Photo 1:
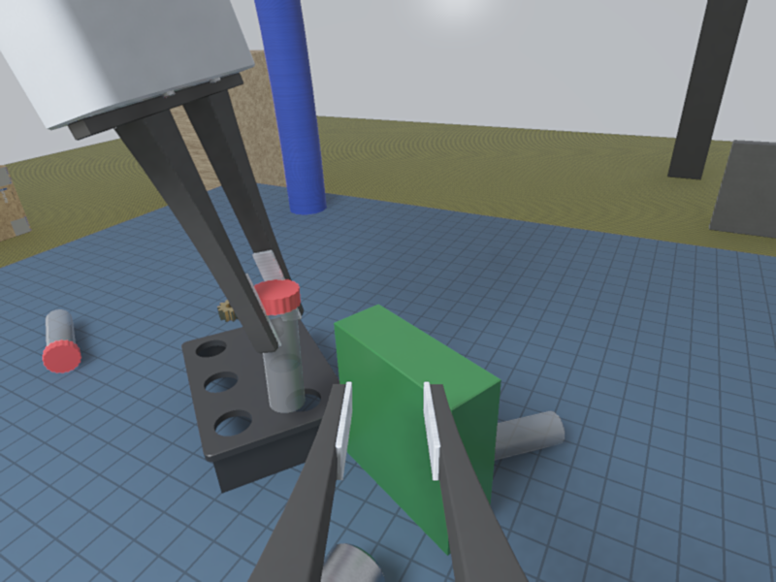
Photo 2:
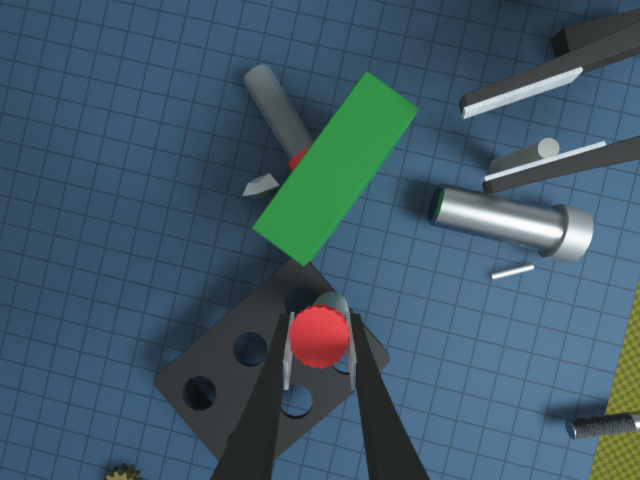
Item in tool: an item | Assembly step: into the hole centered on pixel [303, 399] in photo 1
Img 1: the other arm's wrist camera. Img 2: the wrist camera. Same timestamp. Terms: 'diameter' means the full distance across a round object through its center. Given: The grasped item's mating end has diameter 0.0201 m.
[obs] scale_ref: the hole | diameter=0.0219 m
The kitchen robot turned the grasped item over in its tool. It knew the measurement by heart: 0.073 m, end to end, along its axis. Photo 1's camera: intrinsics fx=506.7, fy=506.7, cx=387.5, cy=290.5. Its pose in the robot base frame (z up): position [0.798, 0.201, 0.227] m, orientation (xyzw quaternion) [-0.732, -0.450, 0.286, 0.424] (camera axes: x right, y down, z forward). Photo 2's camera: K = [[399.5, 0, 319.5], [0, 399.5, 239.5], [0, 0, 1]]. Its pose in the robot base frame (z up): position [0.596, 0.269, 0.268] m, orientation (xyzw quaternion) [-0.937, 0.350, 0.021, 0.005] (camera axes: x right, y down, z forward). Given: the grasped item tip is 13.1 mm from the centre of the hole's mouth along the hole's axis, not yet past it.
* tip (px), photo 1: (287, 403)
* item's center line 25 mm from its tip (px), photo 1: (283, 366)
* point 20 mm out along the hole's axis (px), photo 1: (299, 373)
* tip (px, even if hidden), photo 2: (331, 308)
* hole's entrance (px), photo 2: (301, 304)
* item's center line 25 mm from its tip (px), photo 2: (327, 316)
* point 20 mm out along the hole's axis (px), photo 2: (298, 310)
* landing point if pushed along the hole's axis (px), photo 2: (331, 305)
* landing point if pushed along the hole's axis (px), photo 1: (290, 420)
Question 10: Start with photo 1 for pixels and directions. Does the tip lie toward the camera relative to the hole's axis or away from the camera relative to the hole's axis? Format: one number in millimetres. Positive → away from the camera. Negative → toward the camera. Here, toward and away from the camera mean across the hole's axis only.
-16.0
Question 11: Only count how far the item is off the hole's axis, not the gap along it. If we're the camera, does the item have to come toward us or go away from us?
away from us
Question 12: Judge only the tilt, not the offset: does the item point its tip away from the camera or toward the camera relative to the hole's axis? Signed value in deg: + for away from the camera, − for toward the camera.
-2.5
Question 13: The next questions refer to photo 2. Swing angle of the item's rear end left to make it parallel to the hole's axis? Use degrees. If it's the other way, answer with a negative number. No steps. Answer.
-3.4
